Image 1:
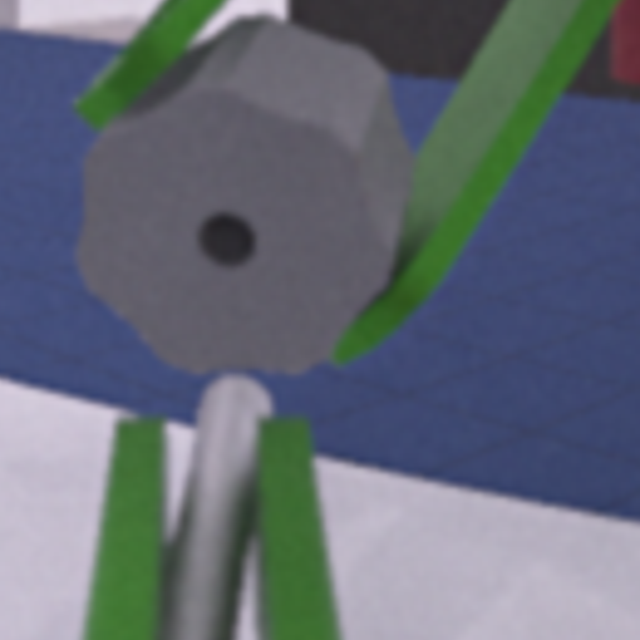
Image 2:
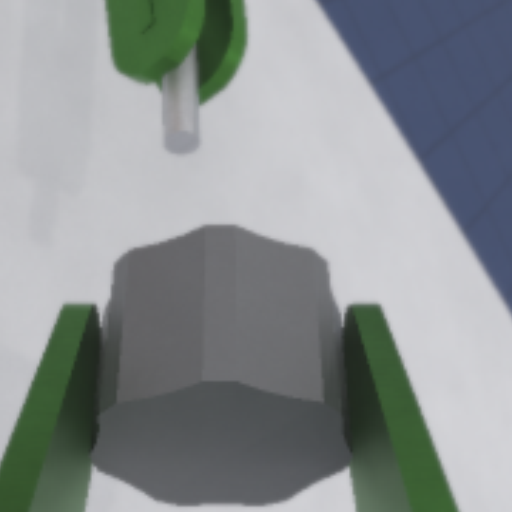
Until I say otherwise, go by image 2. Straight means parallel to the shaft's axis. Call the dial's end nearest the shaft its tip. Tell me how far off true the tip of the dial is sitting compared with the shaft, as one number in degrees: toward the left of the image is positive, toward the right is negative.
-3°
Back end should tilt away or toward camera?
away
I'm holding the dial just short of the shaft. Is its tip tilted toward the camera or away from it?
Away from the camera.
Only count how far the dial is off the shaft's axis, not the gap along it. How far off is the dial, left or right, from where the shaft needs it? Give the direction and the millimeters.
5 mm right
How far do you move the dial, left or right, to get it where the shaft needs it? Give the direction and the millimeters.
5 mm left
